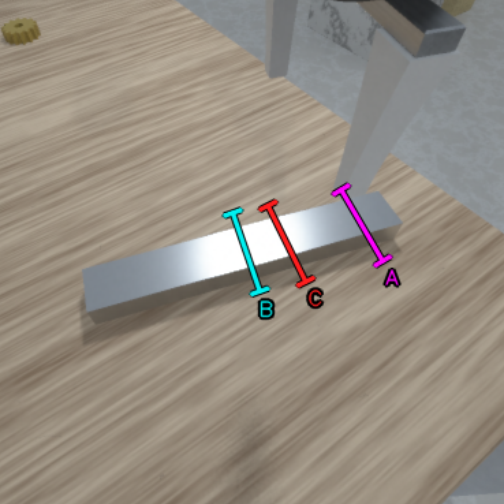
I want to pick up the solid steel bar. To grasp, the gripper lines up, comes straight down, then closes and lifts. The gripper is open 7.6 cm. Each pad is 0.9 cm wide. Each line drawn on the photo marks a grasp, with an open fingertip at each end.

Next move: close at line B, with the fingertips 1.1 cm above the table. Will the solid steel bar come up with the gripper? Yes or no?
Yes
